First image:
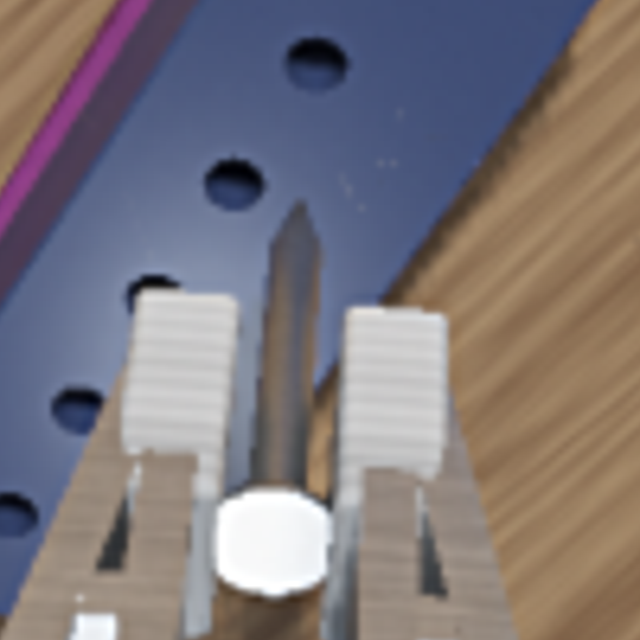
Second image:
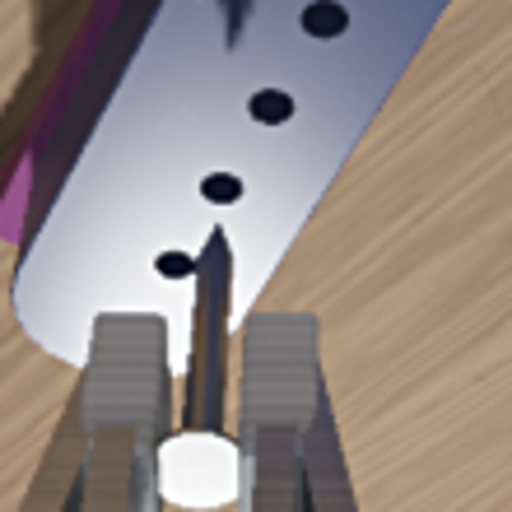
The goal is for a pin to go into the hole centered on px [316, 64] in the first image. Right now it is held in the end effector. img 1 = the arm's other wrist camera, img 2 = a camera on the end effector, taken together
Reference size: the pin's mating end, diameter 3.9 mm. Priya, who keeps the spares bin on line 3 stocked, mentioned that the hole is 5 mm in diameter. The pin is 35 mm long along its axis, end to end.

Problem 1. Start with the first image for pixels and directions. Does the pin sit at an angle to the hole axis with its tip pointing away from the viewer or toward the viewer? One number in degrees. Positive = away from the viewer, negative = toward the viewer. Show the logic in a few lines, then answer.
Tip at (300,201)
30 mm back along its center line: (277,482)
If it were straight, that would be at (282,446)
The difference has a component of 38.2 px away from the viewer
At about 12.51 px/mm, that's 38.2 / 12.51 = 3.1 mm
Its back end leans asin(3.1 / 30) = 6° that way, so its tip points toward the viewer
Final answer: -6

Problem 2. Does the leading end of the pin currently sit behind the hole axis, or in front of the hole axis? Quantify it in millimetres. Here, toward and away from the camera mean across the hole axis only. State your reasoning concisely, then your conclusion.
The first image: tip at (300,201), hole at (316,64)
The second image: tip at (218,224), hole at (221,188)
Let g be the gap along the axis, d the offset away from the first image's camera, and s the offset to the right in the first image
s ≈ -0.5 mm
In the first image it looks 10.3 mm out along the axis: 0.48 g + 0.88 d = 10.3
In the second image it looks 3.6 mm out along the axis: 0.67 g - 0.74 d + 0.08 s = 3.6
Solving: g = 11.5 mm, d = 5.5 mm
Final answer: Behind, 5.5 mm

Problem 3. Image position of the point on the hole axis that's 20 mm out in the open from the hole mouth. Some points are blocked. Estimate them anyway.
(307,199)

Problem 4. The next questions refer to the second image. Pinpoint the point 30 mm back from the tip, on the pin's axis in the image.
(202,427)

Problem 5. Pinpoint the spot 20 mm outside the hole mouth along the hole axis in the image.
(212,321)

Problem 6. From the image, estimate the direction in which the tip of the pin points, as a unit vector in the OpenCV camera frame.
[0.00, -0.52, 0.85]

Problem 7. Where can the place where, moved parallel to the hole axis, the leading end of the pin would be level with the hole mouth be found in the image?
(223,151)

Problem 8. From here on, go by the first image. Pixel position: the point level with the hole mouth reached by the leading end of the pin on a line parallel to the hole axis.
(305,124)
